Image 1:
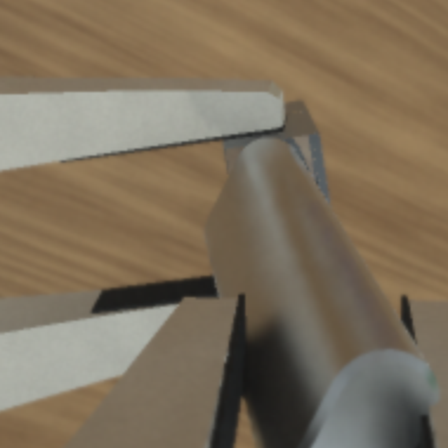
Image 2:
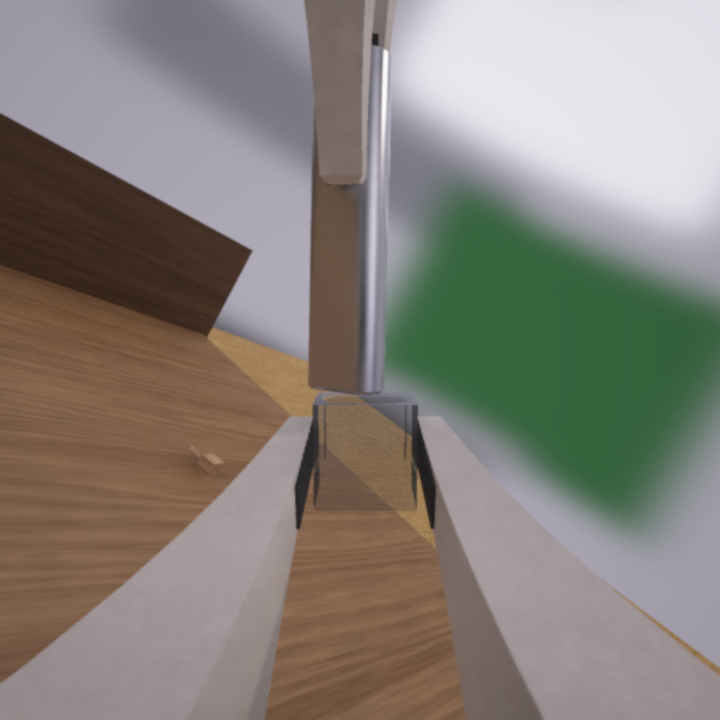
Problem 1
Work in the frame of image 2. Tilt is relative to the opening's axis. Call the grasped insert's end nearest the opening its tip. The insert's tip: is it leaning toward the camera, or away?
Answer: toward

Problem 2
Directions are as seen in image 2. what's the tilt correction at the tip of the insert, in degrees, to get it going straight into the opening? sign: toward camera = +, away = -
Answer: -3.3°

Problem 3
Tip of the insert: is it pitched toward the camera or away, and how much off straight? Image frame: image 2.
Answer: Toward, 3.3°

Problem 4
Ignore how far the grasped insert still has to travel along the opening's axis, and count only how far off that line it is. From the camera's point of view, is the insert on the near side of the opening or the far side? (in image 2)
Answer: The near side.

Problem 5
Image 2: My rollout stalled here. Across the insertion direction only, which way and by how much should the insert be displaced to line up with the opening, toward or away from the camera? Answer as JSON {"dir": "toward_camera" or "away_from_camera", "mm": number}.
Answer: {"dir": "away_from_camera", "mm": 4.4}

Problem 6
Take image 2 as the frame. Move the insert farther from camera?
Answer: Yes

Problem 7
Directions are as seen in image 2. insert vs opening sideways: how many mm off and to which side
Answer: 5.2 mm, left

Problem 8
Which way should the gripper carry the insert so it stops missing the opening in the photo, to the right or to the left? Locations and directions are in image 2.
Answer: It should carry it to the right.
